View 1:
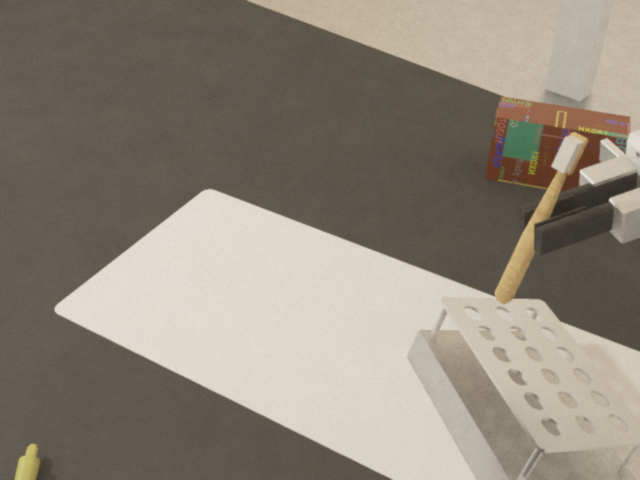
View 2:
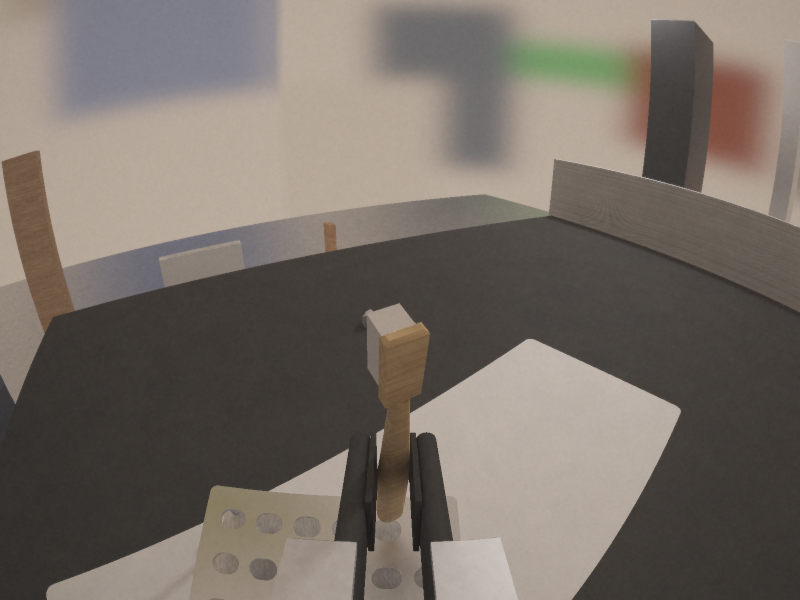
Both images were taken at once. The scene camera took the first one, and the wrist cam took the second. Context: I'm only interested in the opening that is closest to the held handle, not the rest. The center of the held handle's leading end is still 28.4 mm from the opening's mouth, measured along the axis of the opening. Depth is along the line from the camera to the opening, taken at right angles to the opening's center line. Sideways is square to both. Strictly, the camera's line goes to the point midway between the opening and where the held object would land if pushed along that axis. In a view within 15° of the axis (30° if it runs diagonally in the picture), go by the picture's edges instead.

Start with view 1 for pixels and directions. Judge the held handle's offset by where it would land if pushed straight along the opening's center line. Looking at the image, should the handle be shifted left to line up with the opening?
No
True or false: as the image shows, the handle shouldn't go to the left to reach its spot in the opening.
True
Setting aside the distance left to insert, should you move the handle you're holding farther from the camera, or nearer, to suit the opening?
Nearer
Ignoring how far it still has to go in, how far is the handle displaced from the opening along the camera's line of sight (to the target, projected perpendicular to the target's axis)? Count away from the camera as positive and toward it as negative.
+1.1 mm
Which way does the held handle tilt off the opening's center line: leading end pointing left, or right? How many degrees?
Right, 1.2°
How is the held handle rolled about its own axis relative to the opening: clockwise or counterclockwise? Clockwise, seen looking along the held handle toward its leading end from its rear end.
Counterclockwise
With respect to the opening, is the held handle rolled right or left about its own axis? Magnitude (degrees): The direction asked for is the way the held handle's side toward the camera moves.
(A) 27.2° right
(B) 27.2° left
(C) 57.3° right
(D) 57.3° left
A
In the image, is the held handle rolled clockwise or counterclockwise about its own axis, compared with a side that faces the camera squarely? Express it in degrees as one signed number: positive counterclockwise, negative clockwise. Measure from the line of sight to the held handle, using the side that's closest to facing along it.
-19.5
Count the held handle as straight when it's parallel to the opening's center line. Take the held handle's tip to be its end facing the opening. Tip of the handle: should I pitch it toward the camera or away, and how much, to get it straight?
Away, 1.6°
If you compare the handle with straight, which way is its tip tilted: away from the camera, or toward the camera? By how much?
Toward the camera, 1.6 degrees
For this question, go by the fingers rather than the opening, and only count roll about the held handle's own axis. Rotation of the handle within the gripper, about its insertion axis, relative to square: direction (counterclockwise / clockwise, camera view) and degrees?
counterclockwise, 27.2°
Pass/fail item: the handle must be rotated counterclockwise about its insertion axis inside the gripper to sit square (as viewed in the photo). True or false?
False
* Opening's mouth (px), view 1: (487, 333)
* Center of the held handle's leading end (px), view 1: (501, 301)
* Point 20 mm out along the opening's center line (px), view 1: (498, 311)
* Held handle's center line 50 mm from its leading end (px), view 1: (529, 242)
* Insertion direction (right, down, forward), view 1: [-0.28, 0.81, 0.51]
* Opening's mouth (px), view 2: (386, 530)
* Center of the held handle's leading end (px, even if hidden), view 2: (389, 514)
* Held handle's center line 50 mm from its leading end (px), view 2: (393, 476)
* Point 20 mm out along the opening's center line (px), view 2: (386, 520)
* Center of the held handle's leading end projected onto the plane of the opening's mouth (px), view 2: (390, 529)
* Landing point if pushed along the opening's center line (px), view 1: (485, 331)
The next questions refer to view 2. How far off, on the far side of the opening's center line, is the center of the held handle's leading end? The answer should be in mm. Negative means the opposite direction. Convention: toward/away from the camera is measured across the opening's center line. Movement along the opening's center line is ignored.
0.3
